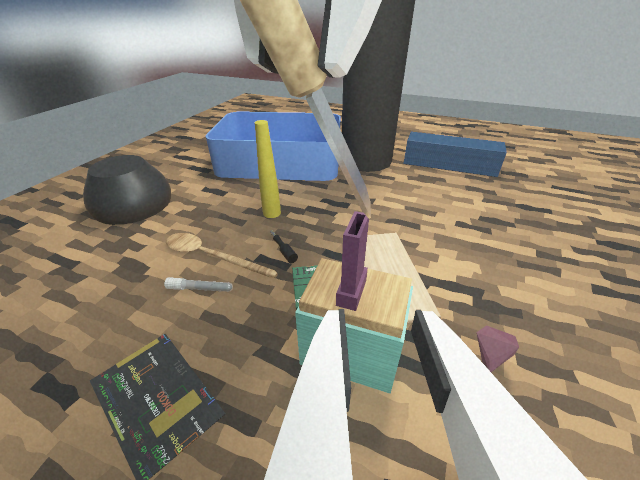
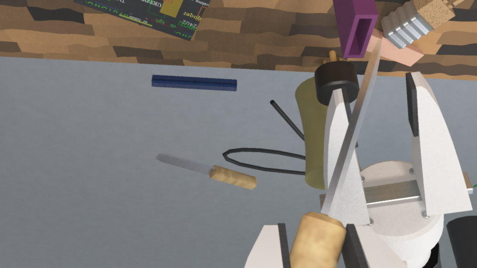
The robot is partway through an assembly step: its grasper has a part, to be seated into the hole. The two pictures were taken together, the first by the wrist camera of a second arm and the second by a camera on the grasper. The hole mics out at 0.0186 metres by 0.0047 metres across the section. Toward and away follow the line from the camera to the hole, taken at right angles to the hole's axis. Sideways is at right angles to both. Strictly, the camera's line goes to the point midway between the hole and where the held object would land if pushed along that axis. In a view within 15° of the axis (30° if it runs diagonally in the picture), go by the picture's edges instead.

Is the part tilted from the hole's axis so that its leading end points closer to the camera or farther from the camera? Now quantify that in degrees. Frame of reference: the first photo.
13 deg farther
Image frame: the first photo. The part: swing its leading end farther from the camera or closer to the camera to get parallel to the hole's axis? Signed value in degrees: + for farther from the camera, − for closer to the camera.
-13
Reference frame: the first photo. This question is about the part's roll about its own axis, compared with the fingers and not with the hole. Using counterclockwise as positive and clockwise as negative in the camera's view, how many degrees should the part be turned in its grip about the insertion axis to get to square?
-16°
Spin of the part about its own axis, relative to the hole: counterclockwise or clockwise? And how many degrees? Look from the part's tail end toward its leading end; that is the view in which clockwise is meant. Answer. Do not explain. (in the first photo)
13 deg counterclockwise
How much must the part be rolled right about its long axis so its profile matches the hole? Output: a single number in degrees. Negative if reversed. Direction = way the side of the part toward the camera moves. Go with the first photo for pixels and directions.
-13
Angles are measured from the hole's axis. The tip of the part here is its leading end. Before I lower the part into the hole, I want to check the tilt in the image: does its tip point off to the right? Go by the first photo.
Yes
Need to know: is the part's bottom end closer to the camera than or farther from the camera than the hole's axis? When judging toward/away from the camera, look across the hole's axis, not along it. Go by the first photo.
farther
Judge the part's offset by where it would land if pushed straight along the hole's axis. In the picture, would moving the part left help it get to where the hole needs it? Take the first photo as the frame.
Yes
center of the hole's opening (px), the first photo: (356, 223)
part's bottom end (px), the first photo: (369, 209)
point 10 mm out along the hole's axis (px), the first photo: (358, 207)
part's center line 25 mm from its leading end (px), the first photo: (351, 171)
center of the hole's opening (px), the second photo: (359, 37)
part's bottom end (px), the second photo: (379, 48)
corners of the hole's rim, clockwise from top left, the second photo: (359, 18), (372, 18), (360, 55), (348, 55)
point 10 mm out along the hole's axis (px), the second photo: (363, 56)
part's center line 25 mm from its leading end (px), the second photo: (360, 108)
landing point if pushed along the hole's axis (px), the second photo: (375, 33)
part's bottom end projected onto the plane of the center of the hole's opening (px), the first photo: (368, 223)
